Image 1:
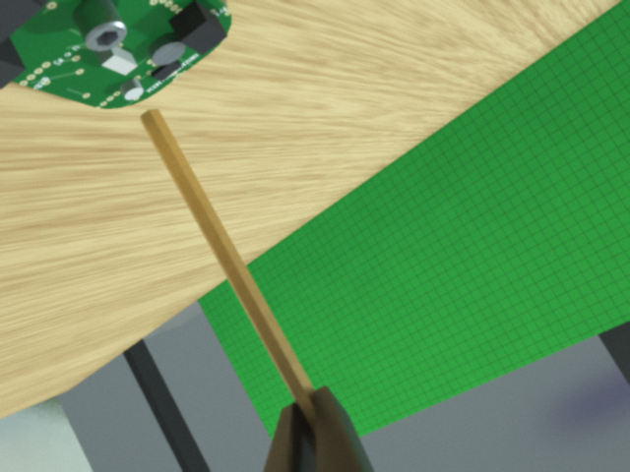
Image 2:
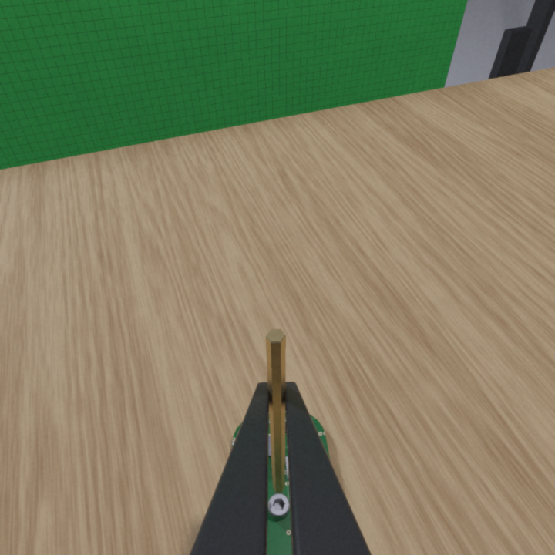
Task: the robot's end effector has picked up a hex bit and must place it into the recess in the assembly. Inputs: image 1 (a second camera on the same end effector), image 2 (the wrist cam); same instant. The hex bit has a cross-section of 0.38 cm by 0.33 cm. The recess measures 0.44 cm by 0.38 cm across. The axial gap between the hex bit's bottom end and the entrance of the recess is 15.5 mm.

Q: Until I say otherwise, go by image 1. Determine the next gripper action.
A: Turn the hex bit 5 deg anticlockwise, as seen from its tail end. Then slide it straight in.
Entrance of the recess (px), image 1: (107, 38)
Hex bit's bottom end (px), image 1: (148, 114)
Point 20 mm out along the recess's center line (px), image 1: (159, 135)
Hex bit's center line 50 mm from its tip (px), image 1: (292, 372)
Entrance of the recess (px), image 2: (278, 504)
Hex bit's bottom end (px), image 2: (278, 487)
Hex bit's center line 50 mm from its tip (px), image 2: (277, 413)
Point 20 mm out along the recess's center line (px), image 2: (278, 484)
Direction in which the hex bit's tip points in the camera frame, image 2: [0.00, 0.71, 0.71]
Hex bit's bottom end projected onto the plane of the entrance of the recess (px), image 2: (279, 502)
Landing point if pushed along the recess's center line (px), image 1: (108, 39)
